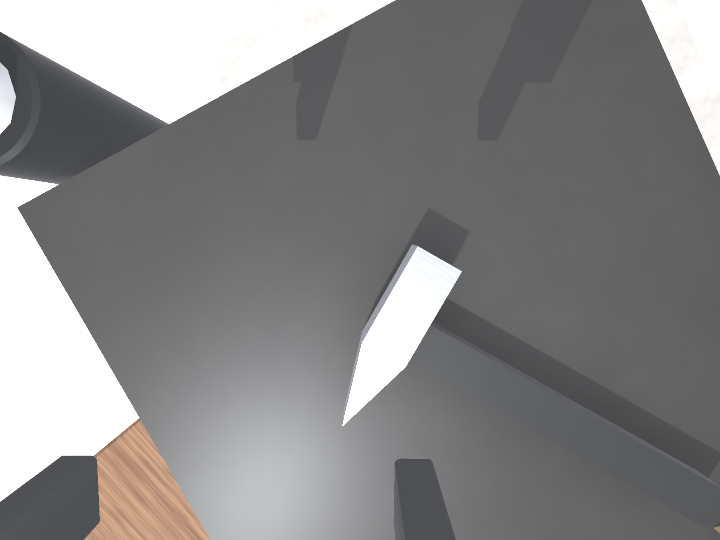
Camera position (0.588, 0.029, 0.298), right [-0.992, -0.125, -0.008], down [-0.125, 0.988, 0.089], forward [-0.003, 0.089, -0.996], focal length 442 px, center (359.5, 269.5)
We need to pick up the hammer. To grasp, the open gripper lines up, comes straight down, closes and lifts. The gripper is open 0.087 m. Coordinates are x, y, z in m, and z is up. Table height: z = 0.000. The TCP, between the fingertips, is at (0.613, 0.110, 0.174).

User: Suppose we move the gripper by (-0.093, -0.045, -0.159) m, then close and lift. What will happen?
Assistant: A finger hits the hammer on the way in.

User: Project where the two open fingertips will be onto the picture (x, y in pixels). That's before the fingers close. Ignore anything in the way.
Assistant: (393, 298) and (529, 299)

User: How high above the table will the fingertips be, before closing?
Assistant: 0.016 m
